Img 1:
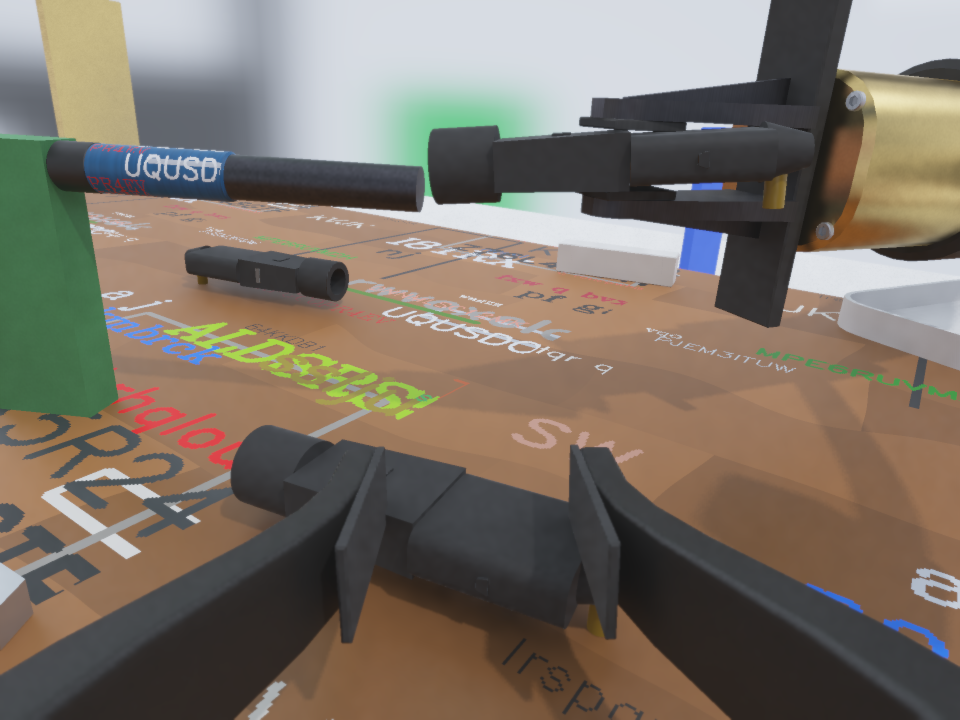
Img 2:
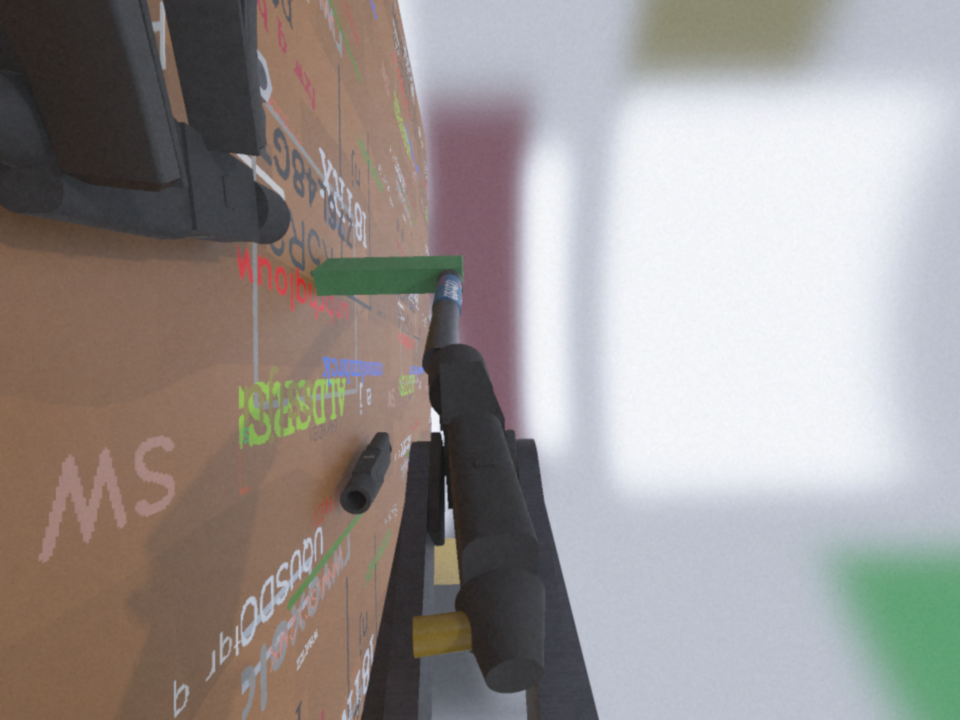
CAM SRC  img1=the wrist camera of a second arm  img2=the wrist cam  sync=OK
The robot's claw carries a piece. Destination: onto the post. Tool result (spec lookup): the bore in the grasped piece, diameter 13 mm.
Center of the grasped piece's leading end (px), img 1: [435, 167]
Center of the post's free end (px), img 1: [420, 189]
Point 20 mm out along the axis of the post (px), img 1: [495, 194]
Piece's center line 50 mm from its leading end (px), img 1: [629, 158]
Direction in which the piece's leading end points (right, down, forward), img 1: [-0.99, 0.00, 0.14]
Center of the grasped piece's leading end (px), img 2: [456, 369]
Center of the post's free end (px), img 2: [439, 363]
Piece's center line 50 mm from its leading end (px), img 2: [475, 468]
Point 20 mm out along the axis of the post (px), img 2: [435, 394]
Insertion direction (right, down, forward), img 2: [-0.02, -0.45, 0.89]
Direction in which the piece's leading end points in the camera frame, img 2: [-0.12, -0.43, 0.90]
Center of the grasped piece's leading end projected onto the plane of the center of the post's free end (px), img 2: [457, 364]
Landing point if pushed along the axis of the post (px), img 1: [421, 166]

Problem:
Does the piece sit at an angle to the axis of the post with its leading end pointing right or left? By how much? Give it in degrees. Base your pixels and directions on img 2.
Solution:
Left, 6°

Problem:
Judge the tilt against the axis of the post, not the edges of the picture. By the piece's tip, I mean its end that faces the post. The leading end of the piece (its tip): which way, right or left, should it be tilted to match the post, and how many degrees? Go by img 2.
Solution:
Right, 6°

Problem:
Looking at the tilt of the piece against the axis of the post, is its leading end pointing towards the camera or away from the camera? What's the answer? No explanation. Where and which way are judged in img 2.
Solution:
Away

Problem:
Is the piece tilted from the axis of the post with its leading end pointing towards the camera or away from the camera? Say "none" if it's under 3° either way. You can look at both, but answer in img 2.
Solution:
none

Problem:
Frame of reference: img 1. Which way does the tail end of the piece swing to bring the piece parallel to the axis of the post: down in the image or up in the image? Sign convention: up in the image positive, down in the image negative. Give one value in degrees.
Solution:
-6

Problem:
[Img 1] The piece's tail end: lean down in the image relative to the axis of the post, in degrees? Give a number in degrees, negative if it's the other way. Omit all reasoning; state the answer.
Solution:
-6
